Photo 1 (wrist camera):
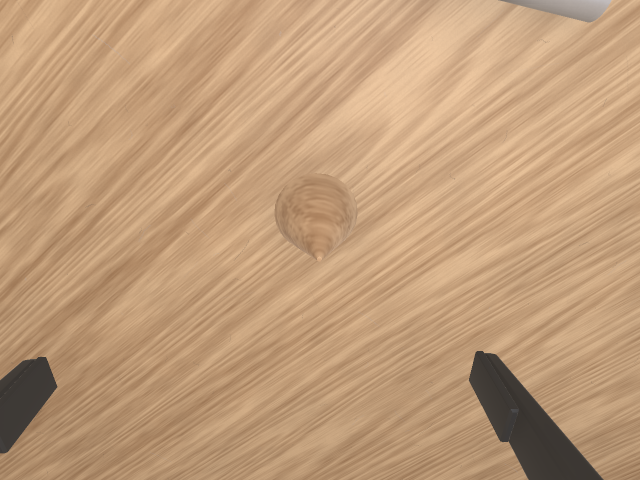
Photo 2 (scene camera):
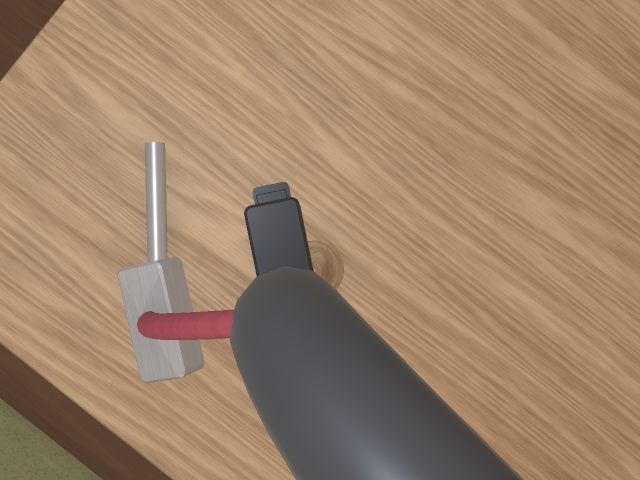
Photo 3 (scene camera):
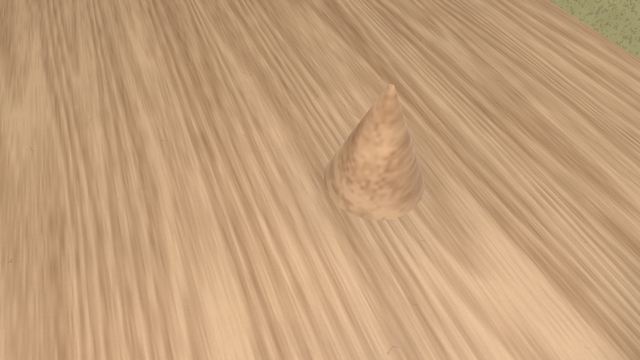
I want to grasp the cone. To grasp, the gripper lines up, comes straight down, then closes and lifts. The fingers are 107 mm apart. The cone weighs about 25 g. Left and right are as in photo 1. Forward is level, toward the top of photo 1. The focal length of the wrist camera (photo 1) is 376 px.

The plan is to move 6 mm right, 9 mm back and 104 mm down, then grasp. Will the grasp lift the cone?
Yes
